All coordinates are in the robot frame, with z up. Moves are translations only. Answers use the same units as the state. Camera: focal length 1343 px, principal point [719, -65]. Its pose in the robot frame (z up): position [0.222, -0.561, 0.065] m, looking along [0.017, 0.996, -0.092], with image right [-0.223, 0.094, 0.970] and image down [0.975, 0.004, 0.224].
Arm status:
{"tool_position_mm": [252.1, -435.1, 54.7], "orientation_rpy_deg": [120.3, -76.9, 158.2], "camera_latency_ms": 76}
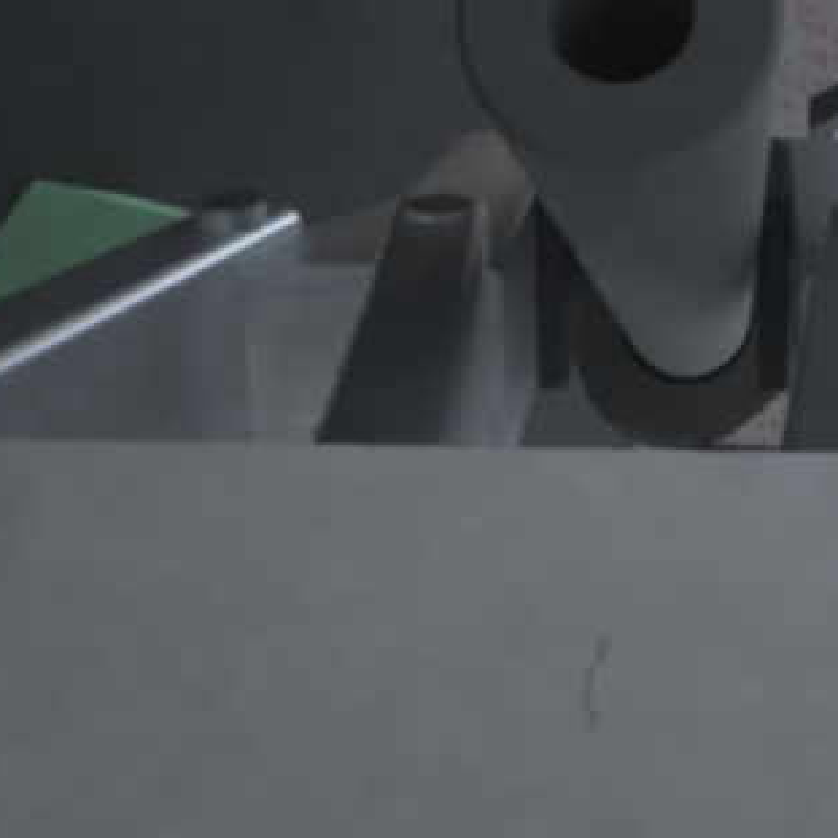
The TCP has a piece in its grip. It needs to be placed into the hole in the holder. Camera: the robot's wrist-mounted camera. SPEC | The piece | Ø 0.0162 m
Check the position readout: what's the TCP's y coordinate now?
-435.1 mm

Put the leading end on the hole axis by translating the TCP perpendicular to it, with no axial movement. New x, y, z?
[252.0, -435.0, 54.7]
